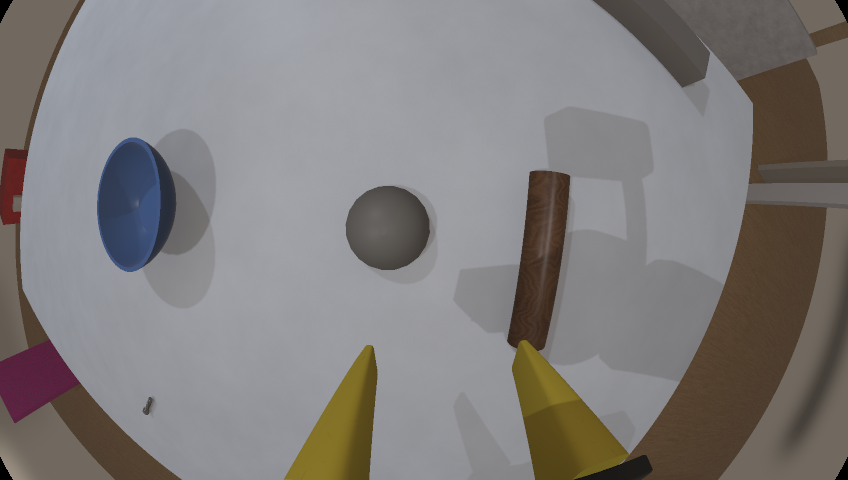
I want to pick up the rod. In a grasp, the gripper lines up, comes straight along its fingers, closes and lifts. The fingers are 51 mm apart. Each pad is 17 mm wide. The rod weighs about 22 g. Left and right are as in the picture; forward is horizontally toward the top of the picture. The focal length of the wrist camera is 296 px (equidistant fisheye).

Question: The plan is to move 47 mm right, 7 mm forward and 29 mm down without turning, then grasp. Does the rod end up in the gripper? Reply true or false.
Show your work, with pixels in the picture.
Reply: Open fingertips: [488, 313] and [585, 305]
Their height above the table: 33 mm
Way in: clear.
Between the pads: nothing. They close 9 mm short of it.
Answer: false

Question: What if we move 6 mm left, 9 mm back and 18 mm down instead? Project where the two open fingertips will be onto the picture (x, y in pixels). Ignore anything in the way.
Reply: [367, 358] and [486, 356]

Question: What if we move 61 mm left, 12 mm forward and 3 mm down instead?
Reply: [231, 316] and [348, 325]

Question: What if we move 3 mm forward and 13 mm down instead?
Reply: [379, 336] and [506, 333]

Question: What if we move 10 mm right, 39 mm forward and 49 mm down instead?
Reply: [406, 238] and [508, 237]

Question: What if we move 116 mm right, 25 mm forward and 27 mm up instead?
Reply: [701, 296] and [754, 283]

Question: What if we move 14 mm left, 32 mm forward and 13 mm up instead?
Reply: [318, 282] and [493, 281]

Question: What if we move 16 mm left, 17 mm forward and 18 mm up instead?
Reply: [310, 336] and [486, 337]
